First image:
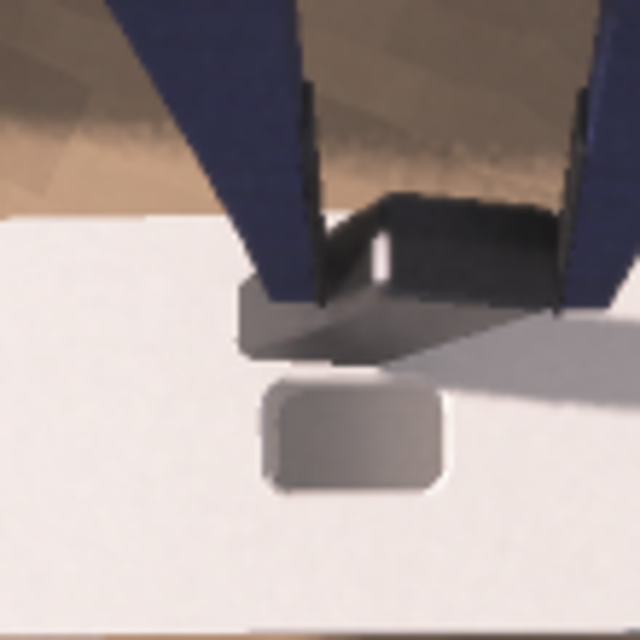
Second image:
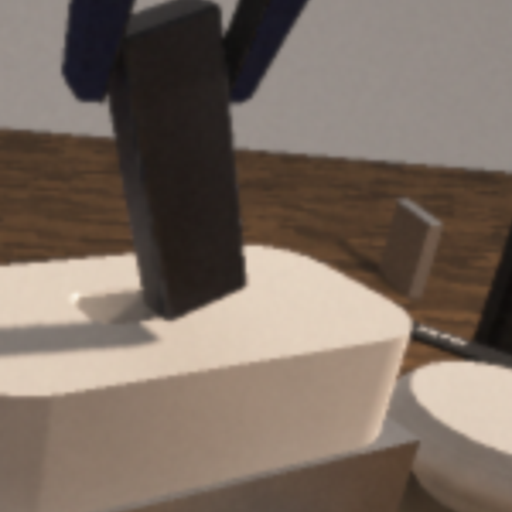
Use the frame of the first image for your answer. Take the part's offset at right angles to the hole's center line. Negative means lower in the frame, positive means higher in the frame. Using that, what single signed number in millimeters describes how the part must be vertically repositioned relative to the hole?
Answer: -11 mm
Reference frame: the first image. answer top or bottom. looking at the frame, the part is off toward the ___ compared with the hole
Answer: top
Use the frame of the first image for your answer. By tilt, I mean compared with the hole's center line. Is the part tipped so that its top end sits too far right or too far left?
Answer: right
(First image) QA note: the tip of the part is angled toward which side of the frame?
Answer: Left
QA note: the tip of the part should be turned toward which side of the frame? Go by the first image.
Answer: Right
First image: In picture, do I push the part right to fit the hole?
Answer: Yes
